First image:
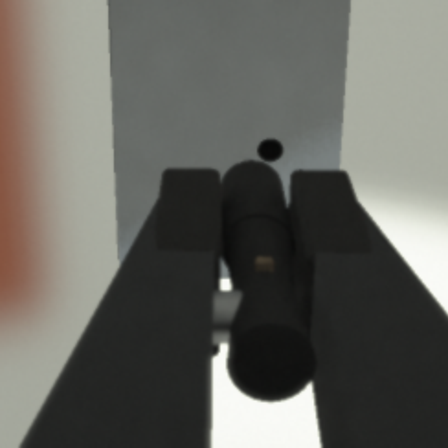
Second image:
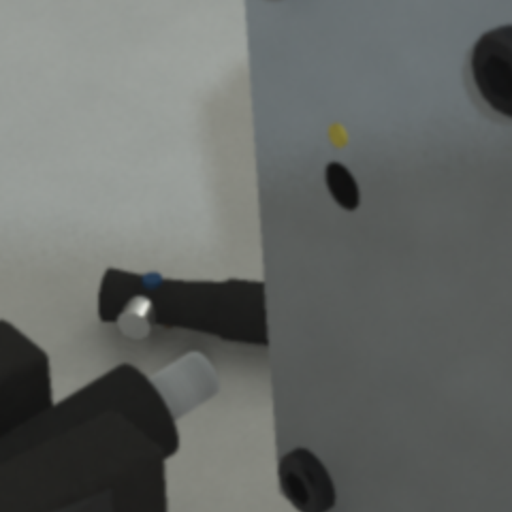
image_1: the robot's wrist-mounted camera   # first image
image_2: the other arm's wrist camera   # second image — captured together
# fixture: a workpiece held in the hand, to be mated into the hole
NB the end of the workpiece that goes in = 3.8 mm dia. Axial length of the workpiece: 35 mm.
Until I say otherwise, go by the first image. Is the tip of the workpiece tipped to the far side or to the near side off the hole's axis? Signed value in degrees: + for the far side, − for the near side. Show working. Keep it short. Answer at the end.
If it were straight, the workpiece would be seen about 30° from end-on
It's seen about 25° from end-on
Its rear end leans 30 - 25 = 5° to the near side, so its tip points to the far side
Answer: +5

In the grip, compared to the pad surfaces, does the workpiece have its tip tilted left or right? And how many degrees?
0°

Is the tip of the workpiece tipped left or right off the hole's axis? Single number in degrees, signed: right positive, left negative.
-1

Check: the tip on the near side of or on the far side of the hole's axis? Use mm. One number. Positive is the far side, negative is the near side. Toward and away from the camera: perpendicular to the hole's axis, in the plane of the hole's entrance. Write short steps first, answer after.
The first image: tip at [249, 169], hole at [270, 150]
The second image: tip at [205, 372], hole at [342, 186]
Let g be the gap along the axis, d the offset away from the first image's camera, and s the offset to the right in the first image
s ≈ -3.5 mm
In the first image it looks 2.1 mm out along the axis: 0.48 g + 0.88 d + 0.03 s = 2.1
In the second image it looks 15.8 mm out along the axis: 0.85 g - 0.28 d + 0.45 s = 15.8
Solving: g = 18.0 mm, d = -7.3 mm
Answer: -7.3

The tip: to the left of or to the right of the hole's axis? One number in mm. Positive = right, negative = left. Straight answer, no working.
-3.5

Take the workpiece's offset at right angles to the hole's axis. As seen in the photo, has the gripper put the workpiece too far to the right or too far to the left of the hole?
It has put it too far to the left.
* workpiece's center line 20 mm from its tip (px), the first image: [258, 255]
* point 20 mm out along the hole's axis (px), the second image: [143, 287]
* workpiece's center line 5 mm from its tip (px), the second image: [153, 405]
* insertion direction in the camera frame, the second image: [0.77, -0.36, 0.52]
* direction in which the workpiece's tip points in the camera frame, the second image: [0.76, -0.43, 0.48]
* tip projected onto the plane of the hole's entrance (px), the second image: [381, 276]
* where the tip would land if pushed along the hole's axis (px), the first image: [243, 112]

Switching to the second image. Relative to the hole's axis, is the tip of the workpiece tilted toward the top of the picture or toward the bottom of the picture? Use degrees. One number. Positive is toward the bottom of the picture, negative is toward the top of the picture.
-3

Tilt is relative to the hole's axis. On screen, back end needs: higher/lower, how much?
Higher, 3°
